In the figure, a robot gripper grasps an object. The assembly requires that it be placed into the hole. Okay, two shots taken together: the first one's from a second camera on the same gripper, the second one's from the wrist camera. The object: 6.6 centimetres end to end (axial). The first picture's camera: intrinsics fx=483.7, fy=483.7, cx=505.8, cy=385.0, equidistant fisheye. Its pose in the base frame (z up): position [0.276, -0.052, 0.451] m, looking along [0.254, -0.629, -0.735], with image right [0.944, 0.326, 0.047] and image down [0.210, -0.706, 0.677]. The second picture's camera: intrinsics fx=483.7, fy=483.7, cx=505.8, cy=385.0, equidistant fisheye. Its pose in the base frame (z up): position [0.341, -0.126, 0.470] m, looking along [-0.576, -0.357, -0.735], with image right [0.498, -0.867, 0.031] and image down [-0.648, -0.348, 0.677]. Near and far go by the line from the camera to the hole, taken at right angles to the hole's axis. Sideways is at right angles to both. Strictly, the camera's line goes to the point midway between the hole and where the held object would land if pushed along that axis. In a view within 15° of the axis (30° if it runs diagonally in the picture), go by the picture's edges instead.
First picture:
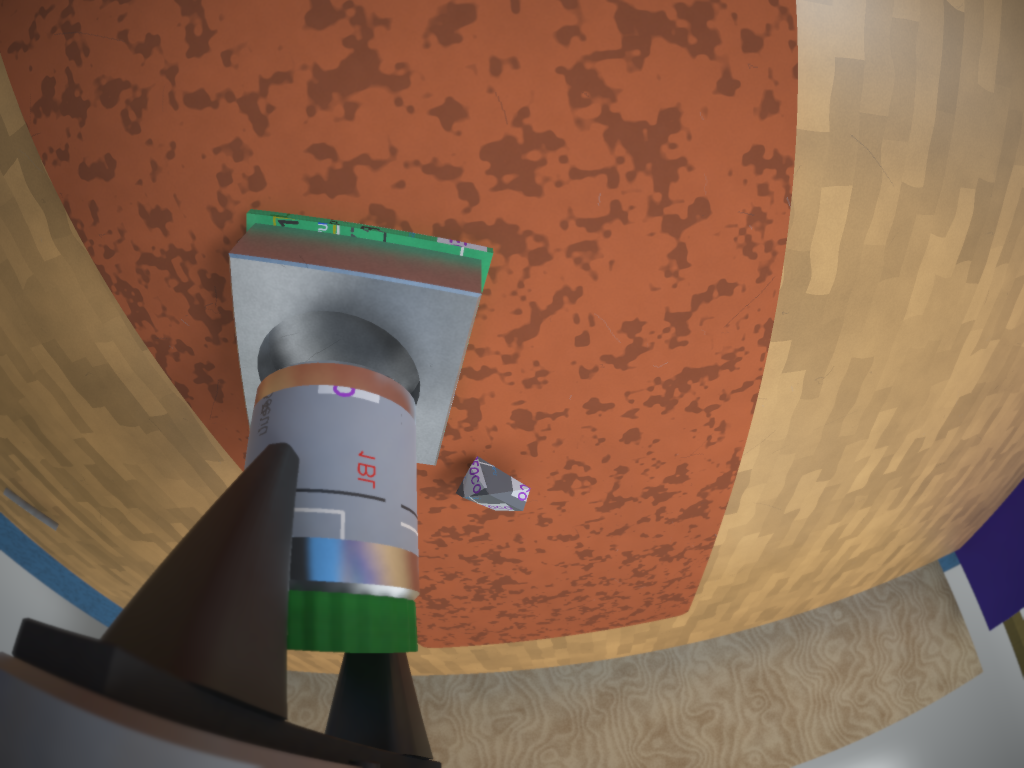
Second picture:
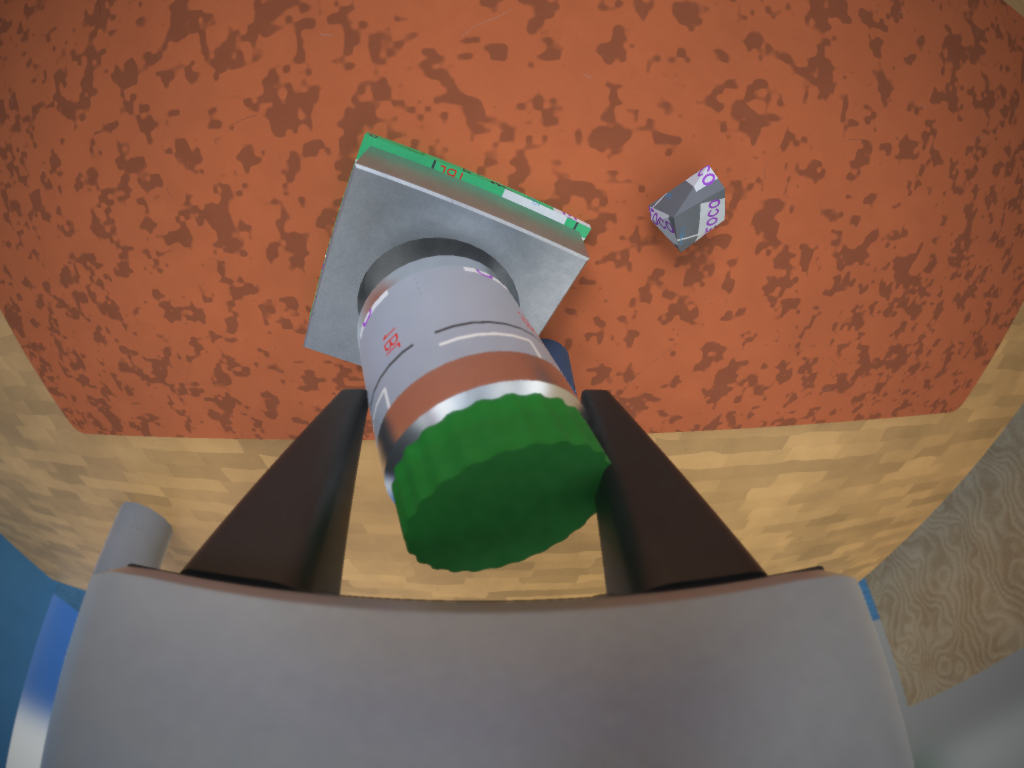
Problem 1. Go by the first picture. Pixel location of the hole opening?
[336, 381]
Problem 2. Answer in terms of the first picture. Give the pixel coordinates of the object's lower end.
[336, 401]
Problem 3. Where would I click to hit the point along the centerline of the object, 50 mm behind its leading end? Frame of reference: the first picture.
[326, 586]
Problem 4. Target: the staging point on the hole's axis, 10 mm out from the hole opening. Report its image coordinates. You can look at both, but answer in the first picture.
[329, 406]
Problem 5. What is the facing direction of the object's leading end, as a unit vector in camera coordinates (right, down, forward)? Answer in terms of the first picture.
[-0.09, -0.86, 0.50]
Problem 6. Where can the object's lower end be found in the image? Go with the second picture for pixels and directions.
[435, 323]
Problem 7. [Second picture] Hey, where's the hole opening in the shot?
[437, 312]
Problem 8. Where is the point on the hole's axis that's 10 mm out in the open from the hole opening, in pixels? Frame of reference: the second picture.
[434, 331]
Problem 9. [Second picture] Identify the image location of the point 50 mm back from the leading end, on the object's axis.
[488, 456]
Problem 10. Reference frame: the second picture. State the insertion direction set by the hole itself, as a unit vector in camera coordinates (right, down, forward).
[-0.03, -0.68, 0.74]
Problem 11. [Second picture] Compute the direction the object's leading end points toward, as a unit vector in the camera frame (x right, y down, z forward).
[-0.33, -0.65, 0.69]
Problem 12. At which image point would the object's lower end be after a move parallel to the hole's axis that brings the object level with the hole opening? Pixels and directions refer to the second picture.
[437, 307]
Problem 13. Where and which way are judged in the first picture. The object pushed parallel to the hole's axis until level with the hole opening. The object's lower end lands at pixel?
[341, 381]
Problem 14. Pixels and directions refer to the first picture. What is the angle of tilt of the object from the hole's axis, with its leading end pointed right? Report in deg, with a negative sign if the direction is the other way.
-10
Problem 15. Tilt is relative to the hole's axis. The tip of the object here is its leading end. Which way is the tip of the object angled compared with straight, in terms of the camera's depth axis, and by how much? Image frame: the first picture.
Toward the camera, 15°
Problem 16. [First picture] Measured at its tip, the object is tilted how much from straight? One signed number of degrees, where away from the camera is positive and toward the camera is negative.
-15°
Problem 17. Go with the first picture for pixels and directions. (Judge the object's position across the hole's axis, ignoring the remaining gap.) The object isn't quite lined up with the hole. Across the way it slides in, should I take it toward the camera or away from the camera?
away
